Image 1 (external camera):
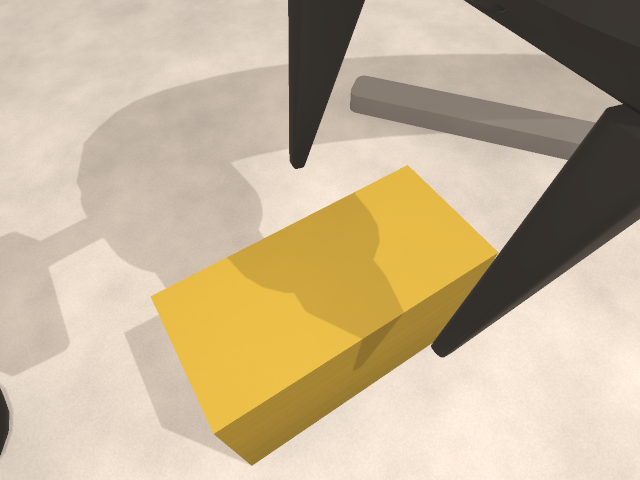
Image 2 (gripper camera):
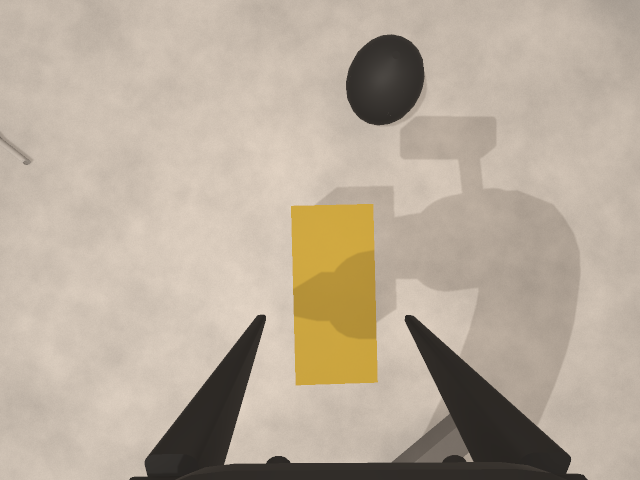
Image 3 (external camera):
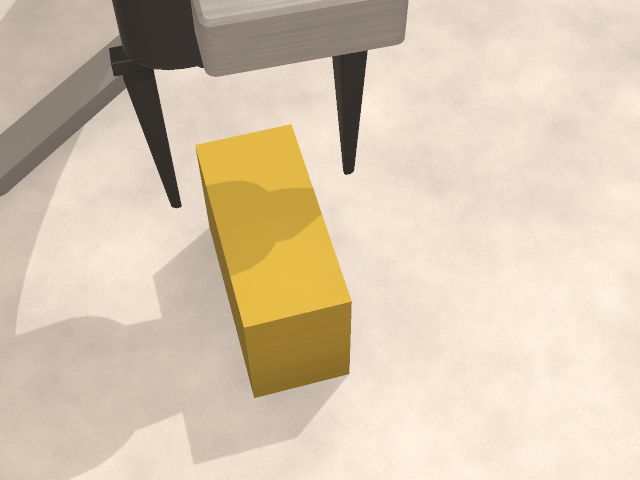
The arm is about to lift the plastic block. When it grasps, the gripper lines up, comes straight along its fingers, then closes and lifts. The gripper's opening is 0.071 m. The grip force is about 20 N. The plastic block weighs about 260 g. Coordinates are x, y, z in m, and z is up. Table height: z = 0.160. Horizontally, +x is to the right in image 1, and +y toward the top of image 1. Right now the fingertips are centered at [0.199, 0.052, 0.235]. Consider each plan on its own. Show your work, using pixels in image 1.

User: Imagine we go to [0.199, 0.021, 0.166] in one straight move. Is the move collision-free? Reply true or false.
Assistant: Path of the gripper's tip: [358, 243] to [351, 406]
Height above the table: 0.075 m to 0.006 m
After 0.035 m, a finger hits the plastic block at [327, 206].
Answer: false

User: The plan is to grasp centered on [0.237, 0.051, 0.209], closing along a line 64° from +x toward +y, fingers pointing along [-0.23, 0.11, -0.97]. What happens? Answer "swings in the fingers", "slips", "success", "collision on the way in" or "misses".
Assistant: Open fingertips: [434, 379] and [491, 212]
Their height above the table: 0.049 m
Way in: clear.
The fingers overlap it by 0.018 m from their tips.
They meet a corner or a slope.
That's too steep for friction to hold.
Answer: slips

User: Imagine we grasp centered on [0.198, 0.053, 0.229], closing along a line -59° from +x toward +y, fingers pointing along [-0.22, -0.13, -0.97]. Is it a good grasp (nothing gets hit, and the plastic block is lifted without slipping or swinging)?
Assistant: Open fingertips: [299, 177] and [427, 345]
Their height above the table: 0.069 m
Way in: clear.
Between the pads: nothing. They close 0.002 m short of it.
Answer: No

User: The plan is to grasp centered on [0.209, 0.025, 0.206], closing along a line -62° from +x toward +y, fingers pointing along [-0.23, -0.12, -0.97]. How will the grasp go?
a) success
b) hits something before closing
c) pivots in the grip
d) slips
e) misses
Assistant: Open fingertips: [335, 277] and [461, 475]
Their height above the table: 0.046 m
Way in: a finger hits the plastic block at [354, 236].
Answer: b

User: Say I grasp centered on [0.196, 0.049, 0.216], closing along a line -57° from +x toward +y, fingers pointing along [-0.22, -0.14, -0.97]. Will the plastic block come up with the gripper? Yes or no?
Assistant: Open fingertips: [290, 212] and [415, 373]
Their height above the table: 0.056 m
Way in: clear.
The fingers overlap it by 0.011 m from their tips.
Width at the pads: 0.044 m
Once gripped, the pads press on it head-on.
Weight: about 260 g
Center of mass: [328, 317]
The pads can hold that.
Answer: Yes

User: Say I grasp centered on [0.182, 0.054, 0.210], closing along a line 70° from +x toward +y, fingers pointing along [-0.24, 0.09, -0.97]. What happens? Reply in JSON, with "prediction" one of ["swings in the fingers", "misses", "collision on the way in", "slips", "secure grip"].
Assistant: Open fingertips: [265, 375] and [338, 203]
Their height above the table: 0.050 m
Way in: a finger hits the plastic block at [278, 369].
Answer: {"prediction": "collision on the way in"}
